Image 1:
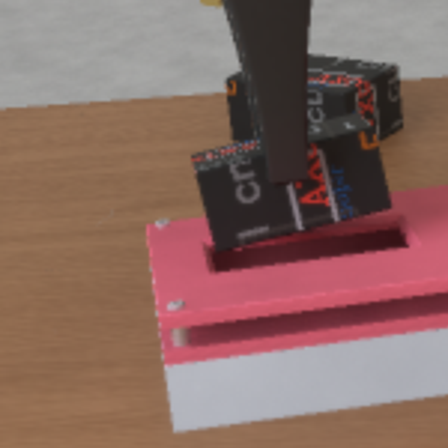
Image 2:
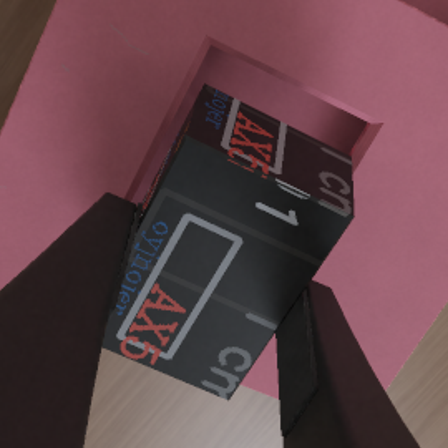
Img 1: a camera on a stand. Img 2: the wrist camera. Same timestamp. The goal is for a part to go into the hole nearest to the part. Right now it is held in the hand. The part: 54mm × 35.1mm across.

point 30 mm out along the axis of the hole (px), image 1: (297, 144)
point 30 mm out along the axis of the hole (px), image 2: (230, 263)
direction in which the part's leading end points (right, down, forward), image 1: [0.23, 0.92, 0.32]
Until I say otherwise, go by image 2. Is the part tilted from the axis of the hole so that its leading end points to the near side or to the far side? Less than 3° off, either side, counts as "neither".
near side
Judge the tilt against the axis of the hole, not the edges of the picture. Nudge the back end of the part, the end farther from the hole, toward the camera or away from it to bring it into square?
Toward the camera
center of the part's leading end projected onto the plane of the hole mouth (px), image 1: (302, 242)
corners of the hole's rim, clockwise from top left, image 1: (207, 239), (396, 214), (414, 244), (215, 271)
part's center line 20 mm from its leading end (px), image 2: (211, 267)
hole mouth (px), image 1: (308, 242)
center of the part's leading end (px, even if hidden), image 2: (224, 214)
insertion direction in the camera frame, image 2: [-0.06, -0.38, 0.92]
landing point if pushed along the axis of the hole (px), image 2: (224, 200)
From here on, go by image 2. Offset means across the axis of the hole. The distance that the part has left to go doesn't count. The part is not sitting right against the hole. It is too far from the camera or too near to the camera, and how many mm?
Too far from the camera, by 1.3 mm.
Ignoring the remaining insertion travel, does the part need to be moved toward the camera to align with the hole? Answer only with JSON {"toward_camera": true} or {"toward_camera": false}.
{"toward_camera": true}
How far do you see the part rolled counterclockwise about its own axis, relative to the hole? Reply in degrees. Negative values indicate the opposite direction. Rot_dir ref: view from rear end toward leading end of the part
0
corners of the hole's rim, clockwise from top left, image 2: (210, 47), (371, 126), (252, 324), (101, 262)
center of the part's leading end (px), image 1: (299, 221)
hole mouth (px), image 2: (233, 196)
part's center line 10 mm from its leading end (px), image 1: (291, 189)
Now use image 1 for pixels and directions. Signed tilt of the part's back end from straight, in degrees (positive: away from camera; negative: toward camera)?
+2°
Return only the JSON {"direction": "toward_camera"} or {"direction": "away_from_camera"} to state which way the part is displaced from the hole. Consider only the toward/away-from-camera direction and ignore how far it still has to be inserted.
{"direction": "away_from_camera"}
